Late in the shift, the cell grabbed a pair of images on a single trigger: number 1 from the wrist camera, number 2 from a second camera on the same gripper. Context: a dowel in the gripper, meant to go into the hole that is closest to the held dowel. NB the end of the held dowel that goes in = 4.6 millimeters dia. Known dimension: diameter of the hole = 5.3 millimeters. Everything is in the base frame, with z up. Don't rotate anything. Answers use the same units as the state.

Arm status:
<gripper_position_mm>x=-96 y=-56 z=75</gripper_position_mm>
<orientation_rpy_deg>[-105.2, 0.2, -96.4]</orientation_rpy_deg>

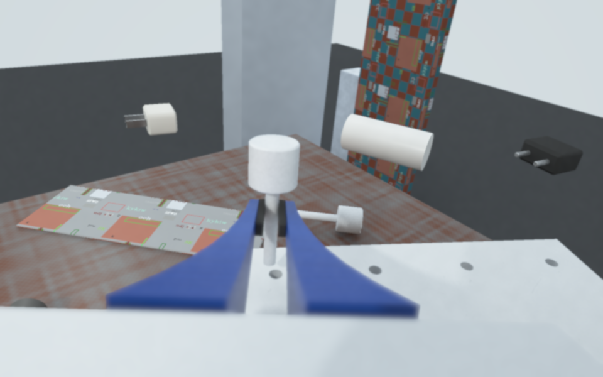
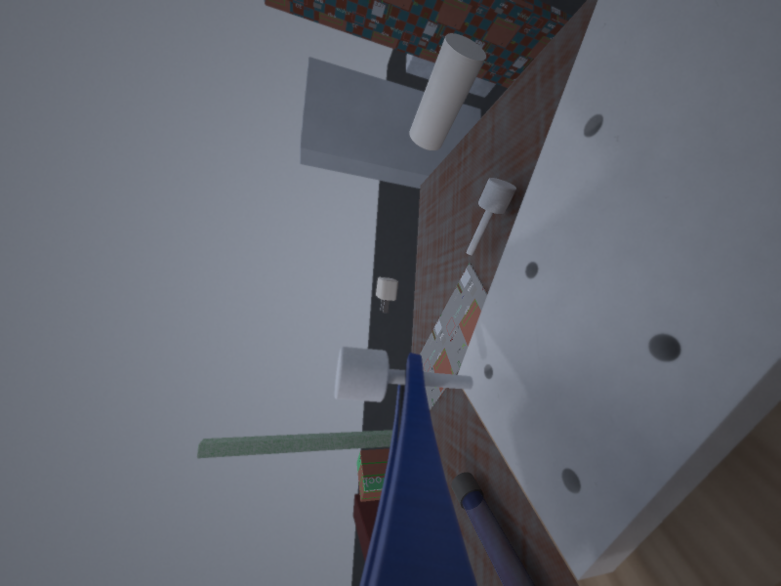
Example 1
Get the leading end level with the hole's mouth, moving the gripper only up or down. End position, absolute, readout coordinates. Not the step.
x=-96 y=-56 z=67
